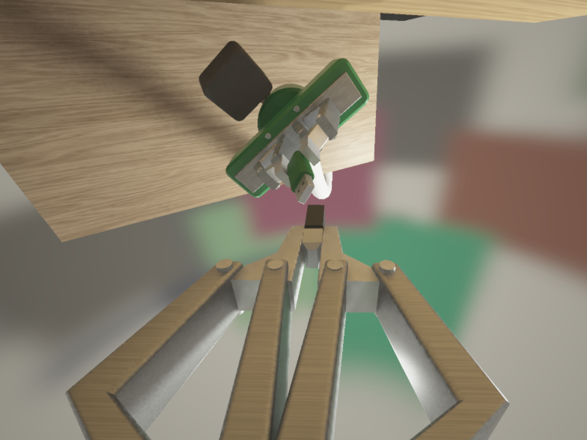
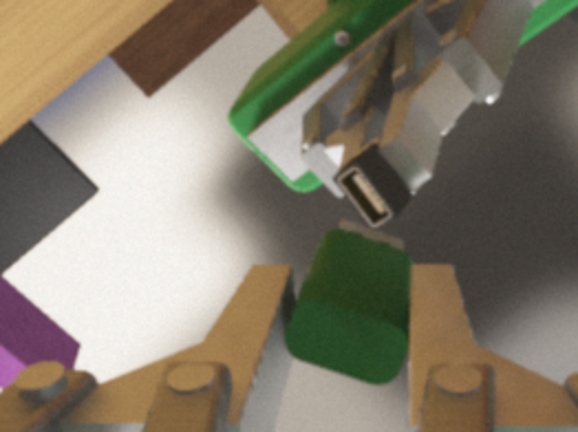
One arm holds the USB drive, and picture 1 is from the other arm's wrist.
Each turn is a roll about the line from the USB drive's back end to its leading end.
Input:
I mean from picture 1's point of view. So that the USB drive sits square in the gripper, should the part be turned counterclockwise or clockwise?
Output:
clockwise
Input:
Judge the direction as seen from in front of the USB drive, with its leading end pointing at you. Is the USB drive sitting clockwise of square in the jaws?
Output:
no
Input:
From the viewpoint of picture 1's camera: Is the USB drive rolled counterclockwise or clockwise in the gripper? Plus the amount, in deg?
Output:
counterclockwise, 20°
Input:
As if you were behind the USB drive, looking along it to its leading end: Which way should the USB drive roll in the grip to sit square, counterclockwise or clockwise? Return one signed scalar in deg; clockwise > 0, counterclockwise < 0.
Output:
-20
